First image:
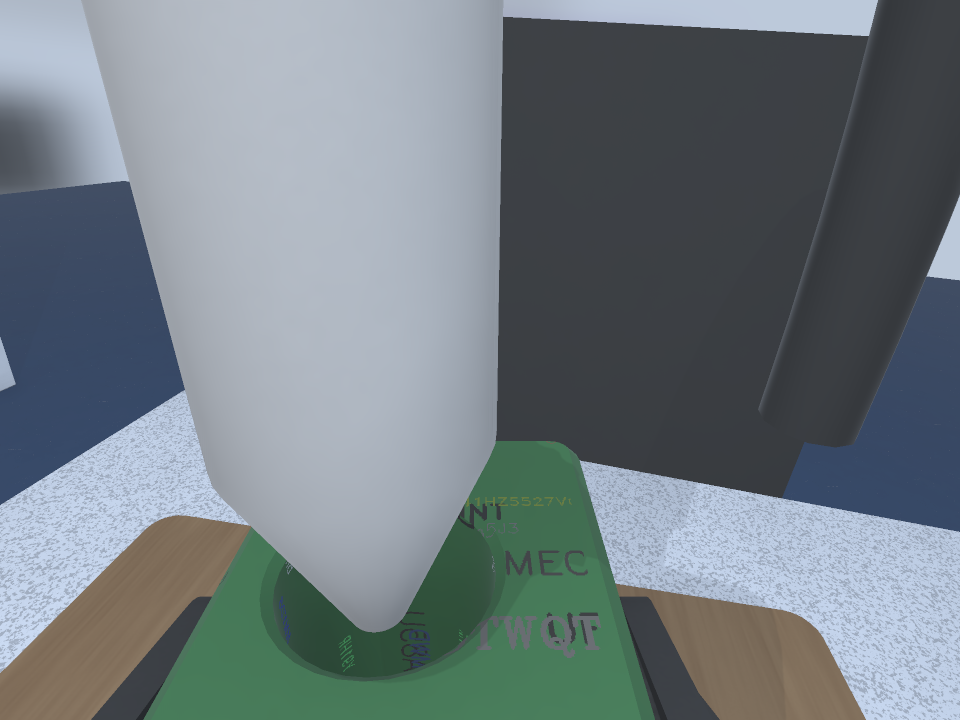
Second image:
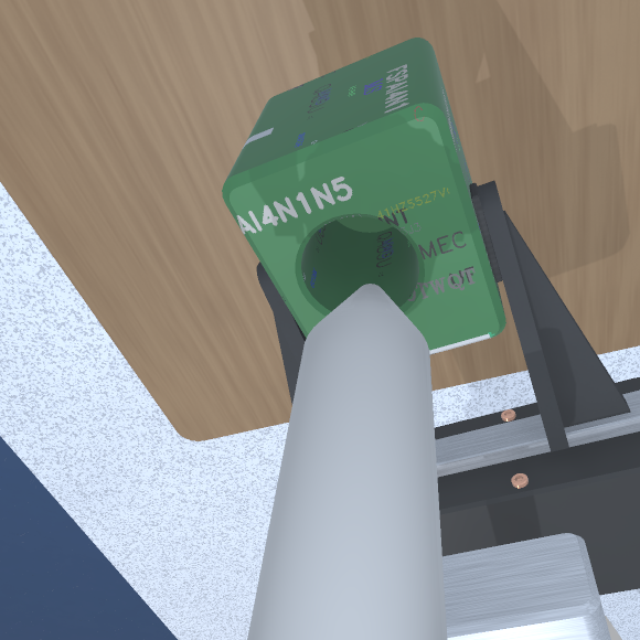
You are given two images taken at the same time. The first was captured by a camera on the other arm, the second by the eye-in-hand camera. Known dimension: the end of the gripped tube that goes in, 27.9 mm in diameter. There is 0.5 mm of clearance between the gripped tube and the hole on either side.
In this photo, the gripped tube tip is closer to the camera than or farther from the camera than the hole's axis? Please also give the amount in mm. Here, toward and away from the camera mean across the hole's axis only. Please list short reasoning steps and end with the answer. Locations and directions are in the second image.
The second image: tip at [370, 295], hole at [360, 274]
The first image: tip at [379, 606], hole at [386, 565]
Let g be the gap along the axis, d the offset away from the second image's camera, and s the offset to the right in the second image
s ≈ 3.0 mm
In the second image it looks 5.0 mm out along the axis: 0.53 g + 0.85 d - 0.02 s = 5.0
In the first image it looks -4.5 mm out along the axis: 0.7 g - 0.55 d - 0.45 s = -4.5
Solving: g = 0.1 mm, d = 5.9 mm
=> 5.9 mm farther
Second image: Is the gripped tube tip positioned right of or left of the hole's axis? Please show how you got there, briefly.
Tip at [370, 295], hole at [360, 274]
Gap along the axis ≈ 0.1 mm
Pushed straight in, it lands at [370, 295]
Its miss has a component of 12.2 px right
Scale that way ≈ 4.04 px/mm
Offset = 12.2 / 4.04 = 3.0 mm
=> Right
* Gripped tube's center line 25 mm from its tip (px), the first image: [359, 431]
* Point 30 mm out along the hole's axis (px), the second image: [353, 352]
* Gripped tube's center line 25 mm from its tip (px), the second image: [366, 359]
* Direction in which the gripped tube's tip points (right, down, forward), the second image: [0.00, -0.68, 0.73]
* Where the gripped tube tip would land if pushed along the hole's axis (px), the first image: [379, 607]
